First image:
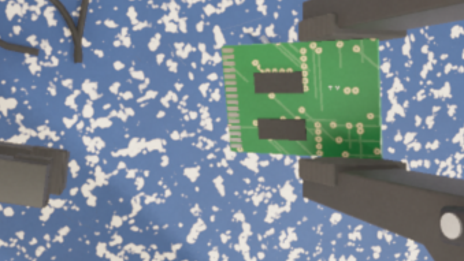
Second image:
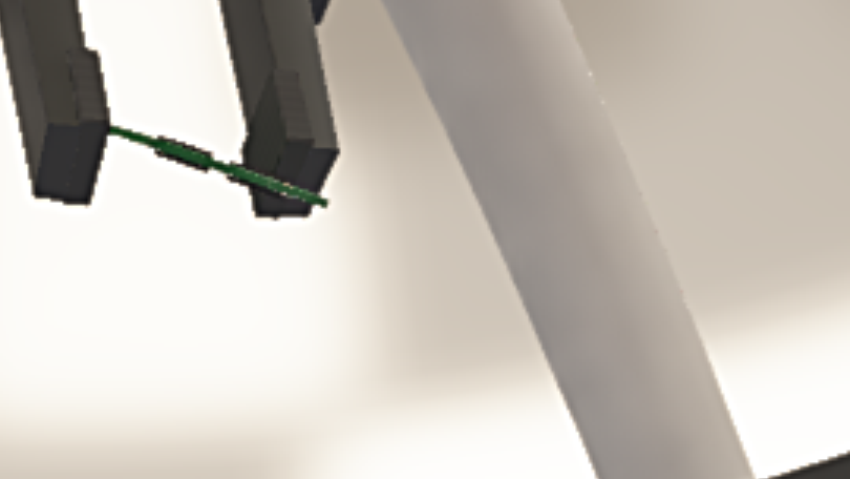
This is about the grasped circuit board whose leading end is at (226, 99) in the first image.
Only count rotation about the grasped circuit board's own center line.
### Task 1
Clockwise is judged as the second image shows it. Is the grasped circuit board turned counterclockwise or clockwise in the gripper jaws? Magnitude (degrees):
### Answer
Clockwise, 13°

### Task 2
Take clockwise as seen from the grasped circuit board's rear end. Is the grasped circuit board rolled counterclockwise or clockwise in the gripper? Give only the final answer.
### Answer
Counterclockwise

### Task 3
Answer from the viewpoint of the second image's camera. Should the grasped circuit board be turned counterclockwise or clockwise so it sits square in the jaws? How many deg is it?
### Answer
Counterclockwise, 13°
